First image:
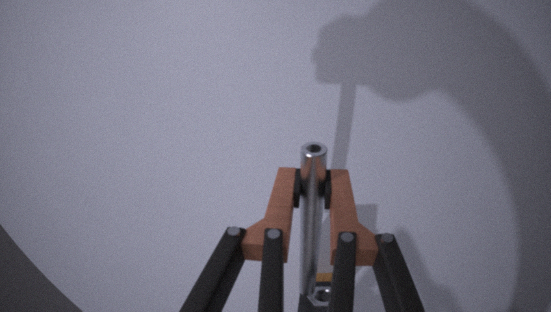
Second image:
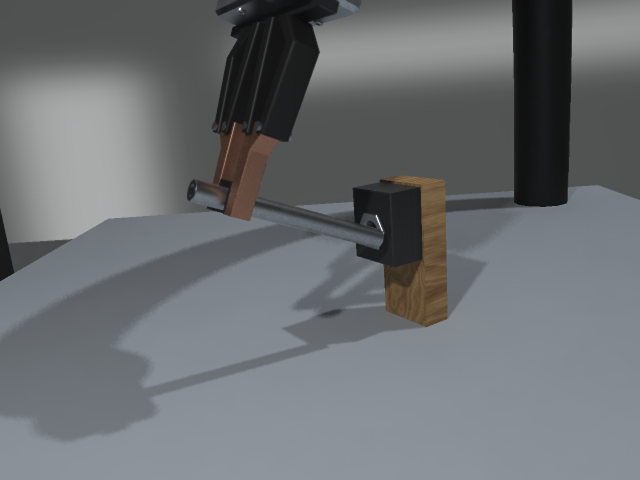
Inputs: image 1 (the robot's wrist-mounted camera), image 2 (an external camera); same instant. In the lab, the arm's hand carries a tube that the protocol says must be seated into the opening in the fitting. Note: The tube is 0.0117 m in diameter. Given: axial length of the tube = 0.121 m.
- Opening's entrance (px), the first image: (324, 295)
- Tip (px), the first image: (307, 289)
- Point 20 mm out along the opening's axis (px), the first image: (324, 273)
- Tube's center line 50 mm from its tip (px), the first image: (309, 249)
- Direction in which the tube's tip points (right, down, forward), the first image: [0.04, 0.81, 0.59]
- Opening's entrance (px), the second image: (370, 231)
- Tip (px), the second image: (377, 238)
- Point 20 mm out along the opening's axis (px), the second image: (345, 237)
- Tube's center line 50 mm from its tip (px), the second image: (309, 220)
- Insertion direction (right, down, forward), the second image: [0.82, -0.20, 0.54]
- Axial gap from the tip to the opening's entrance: 5 mm
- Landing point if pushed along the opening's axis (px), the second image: (383, 237)
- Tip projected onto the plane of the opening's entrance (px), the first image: (307, 294)
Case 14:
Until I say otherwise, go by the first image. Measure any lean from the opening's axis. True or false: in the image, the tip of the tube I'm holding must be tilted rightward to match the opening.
True
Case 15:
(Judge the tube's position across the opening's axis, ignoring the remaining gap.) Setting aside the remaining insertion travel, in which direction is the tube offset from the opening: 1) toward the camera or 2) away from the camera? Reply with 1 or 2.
2
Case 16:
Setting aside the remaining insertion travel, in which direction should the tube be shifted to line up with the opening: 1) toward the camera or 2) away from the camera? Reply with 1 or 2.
1
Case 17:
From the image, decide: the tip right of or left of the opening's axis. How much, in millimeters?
Left, 13 mm
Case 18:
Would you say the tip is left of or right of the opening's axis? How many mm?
Left, 13 mm
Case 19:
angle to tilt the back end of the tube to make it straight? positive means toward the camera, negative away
-23°
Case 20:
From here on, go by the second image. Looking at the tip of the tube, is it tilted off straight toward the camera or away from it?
Away
